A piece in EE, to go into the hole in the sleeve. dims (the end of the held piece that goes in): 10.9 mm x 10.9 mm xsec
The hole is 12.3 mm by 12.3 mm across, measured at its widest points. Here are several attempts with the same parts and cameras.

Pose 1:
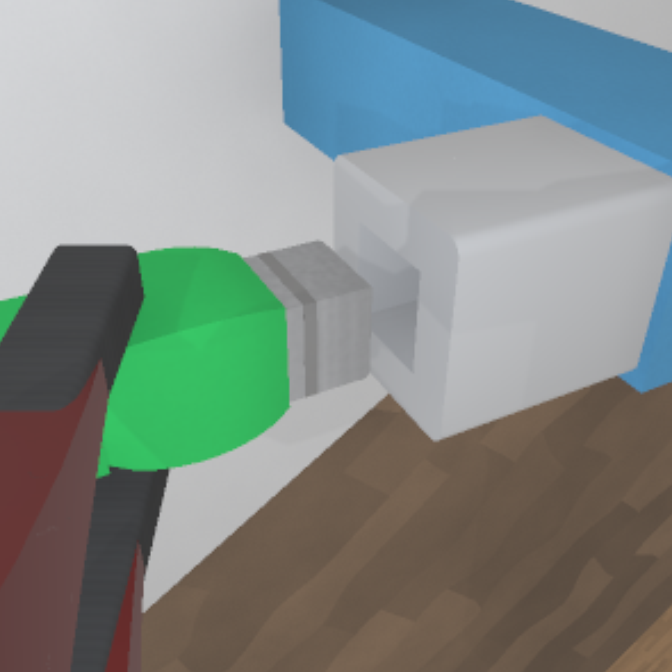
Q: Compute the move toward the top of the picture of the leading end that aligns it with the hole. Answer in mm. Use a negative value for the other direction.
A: 0
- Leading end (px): (346, 307)

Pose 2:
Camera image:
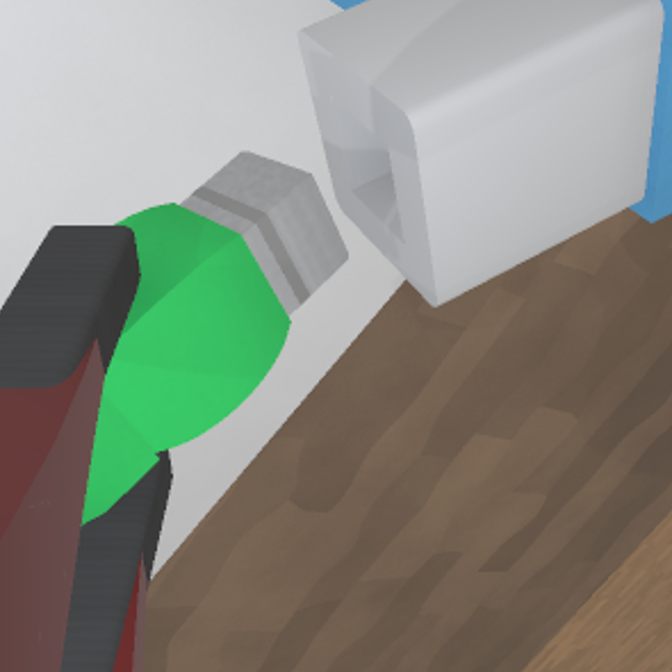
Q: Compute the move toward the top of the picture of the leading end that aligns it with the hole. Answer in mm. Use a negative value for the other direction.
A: 0
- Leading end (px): (298, 202)

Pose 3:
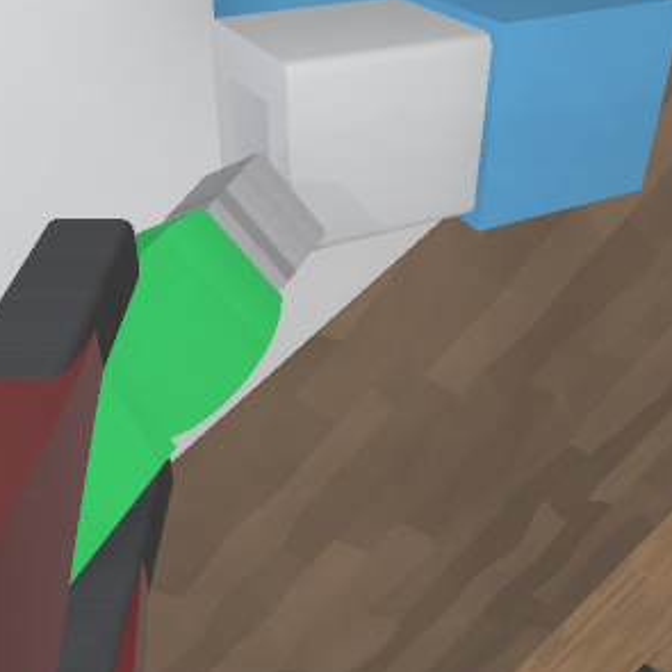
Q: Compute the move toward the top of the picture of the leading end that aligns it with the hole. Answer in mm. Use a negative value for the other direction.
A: 7
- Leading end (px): (266, 201)

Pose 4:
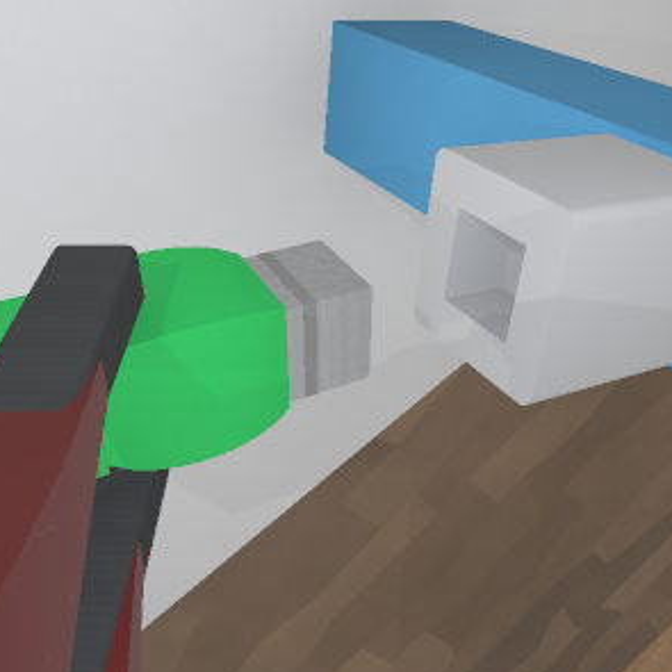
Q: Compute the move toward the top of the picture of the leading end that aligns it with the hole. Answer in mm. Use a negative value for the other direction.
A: 1
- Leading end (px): (346, 307)

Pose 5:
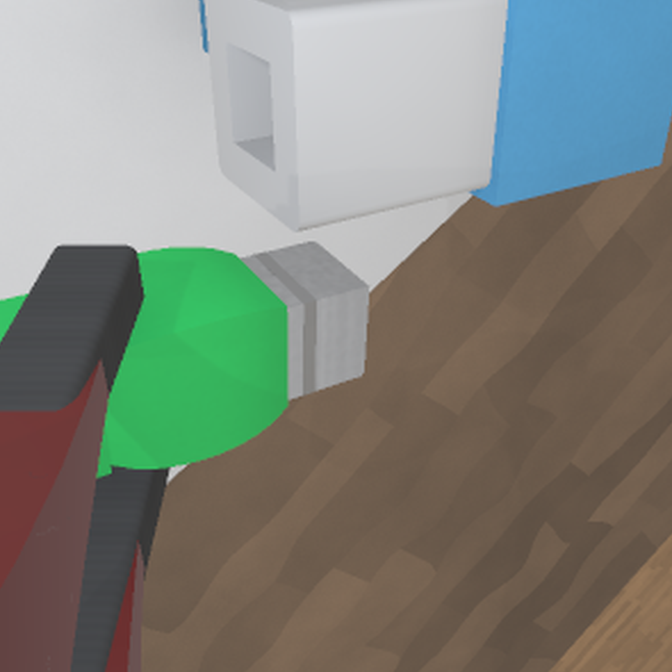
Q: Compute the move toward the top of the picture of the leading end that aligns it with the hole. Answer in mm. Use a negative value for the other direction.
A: 24
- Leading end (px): (340, 306)
